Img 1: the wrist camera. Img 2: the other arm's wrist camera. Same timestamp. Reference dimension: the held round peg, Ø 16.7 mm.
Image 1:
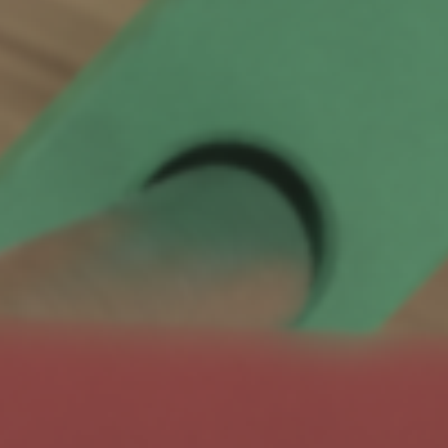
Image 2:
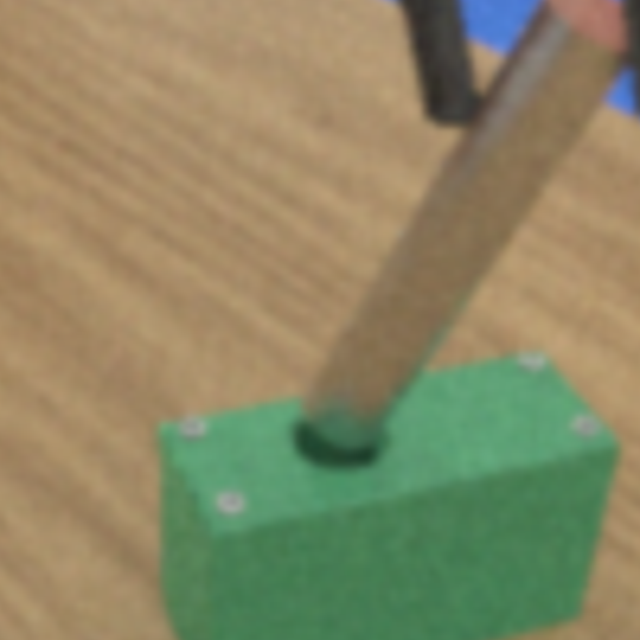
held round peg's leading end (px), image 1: (220,261)
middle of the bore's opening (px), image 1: (224,243)
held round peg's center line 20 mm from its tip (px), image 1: (116,317)
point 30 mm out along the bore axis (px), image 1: (210,332)
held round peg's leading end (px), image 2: (341,414)
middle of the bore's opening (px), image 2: (338,437)
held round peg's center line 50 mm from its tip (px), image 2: (459,228)
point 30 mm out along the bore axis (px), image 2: (348,309)
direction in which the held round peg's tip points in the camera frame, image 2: [-0.39, 0.62, 0.69]
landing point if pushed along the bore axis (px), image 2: (340,436)
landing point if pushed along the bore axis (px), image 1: (223,247)

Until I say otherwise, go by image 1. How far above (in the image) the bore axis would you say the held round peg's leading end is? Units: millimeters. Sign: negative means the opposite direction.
-0.4

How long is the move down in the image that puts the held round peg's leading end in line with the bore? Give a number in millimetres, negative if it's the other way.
-0.4

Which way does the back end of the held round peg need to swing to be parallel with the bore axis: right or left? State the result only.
right

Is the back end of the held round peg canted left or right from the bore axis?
left

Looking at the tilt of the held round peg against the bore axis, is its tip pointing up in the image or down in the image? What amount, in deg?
up, 1 deg

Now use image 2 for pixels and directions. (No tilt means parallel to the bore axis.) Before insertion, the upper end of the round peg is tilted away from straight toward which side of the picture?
Right

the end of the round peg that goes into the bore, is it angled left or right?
left
